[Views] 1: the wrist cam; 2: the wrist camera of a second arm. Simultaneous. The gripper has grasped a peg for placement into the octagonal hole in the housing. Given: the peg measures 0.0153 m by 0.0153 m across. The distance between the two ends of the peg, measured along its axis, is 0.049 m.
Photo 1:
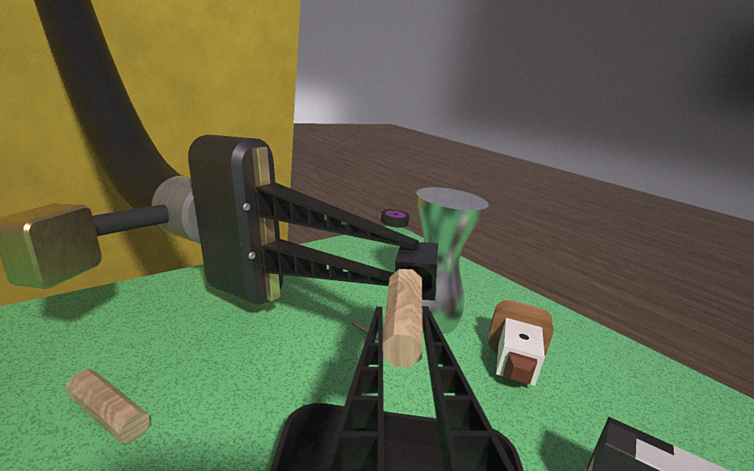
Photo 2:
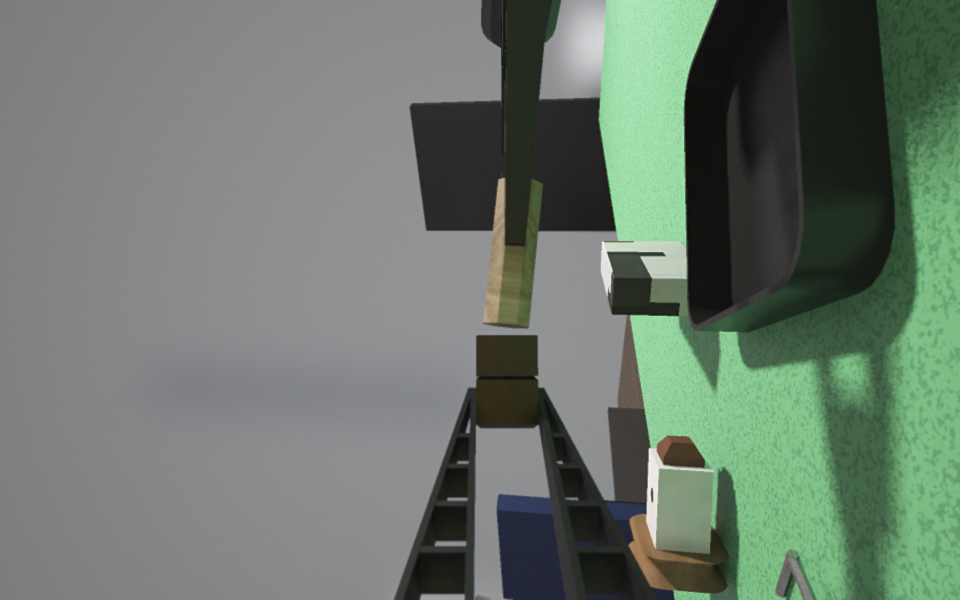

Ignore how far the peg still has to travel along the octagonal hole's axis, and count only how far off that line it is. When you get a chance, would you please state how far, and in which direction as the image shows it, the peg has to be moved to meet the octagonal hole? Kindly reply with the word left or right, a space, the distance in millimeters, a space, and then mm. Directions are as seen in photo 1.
right 4 mm
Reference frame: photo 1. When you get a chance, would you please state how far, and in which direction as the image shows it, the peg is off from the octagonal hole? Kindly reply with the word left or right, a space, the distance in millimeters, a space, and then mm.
left 4 mm
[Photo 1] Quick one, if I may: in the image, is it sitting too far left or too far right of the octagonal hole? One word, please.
left
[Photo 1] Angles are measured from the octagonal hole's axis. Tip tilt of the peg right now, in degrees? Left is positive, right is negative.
+5°
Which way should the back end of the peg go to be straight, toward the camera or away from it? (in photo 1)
Toward the camera, by 5°.
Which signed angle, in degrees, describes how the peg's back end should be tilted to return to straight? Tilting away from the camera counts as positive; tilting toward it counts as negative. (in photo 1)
-5°
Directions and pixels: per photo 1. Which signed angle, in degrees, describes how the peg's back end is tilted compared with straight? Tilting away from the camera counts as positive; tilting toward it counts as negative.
+5°
